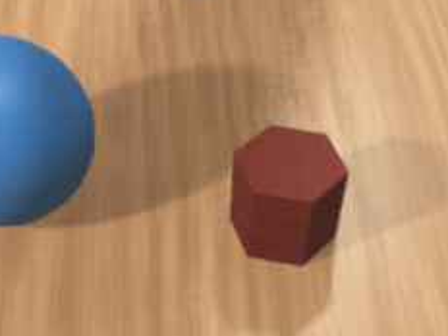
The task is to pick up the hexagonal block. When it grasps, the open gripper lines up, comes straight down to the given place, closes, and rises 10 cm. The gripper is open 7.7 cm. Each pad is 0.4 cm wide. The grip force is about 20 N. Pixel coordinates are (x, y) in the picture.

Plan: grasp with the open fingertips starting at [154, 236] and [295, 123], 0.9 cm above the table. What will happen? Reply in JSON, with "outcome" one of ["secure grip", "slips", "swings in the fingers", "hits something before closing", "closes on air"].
{"outcome": "closes on air"}
